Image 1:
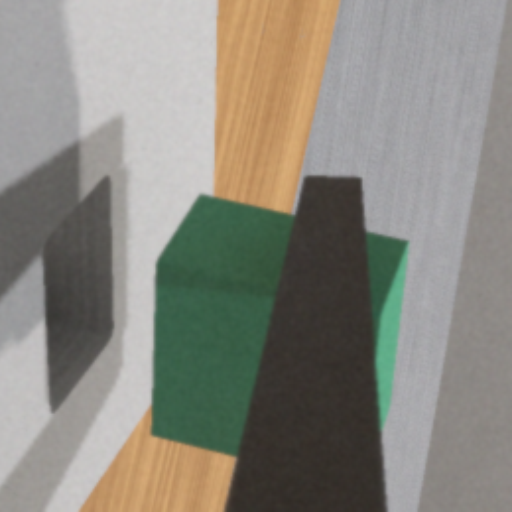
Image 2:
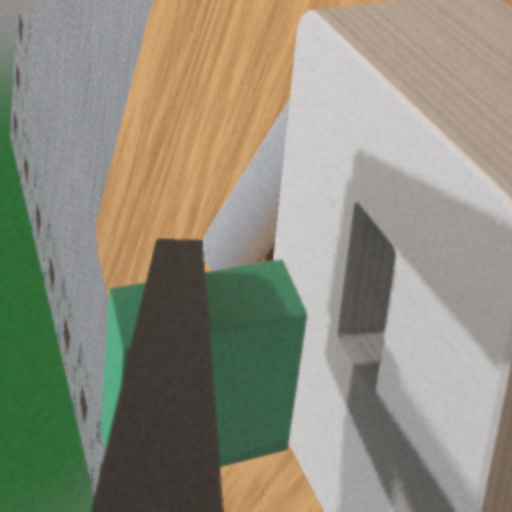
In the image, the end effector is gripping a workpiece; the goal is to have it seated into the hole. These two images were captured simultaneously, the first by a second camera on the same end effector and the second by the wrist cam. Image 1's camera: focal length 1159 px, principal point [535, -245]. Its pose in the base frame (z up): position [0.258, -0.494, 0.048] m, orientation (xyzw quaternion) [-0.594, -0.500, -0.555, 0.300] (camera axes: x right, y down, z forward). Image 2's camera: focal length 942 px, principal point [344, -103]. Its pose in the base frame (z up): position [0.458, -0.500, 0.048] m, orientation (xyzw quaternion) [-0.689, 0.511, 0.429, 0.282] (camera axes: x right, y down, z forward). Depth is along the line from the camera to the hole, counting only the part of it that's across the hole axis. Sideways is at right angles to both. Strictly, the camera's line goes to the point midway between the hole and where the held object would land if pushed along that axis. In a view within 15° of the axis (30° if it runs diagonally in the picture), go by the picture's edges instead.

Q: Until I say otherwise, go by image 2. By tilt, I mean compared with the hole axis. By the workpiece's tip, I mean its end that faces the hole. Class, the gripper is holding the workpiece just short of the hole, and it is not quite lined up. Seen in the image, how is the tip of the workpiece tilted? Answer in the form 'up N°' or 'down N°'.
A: down 5°
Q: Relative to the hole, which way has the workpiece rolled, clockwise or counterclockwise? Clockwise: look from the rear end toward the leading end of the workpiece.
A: Clockwise
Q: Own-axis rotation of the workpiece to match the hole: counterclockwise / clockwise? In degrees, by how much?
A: Counterclockwise, 2°
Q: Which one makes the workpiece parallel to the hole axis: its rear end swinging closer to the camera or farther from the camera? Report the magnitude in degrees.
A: Closer, 4°
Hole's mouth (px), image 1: [80, 293]
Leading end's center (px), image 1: [176, 313]
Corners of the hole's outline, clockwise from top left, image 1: [110, 169], [114, 335], [50, 419], [41, 244]
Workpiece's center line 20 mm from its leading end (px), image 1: [359, 357]
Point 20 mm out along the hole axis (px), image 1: [245, 348]
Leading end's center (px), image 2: [284, 354]
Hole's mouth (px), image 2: [364, 296]
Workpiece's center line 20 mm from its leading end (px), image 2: [134, 385]
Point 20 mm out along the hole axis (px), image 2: [232, 335]
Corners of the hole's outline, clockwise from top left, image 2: [354, 198], [397, 250], [374, 397], [336, 337]
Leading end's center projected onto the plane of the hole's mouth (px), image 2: [367, 328]
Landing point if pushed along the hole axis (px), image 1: [69, 278]
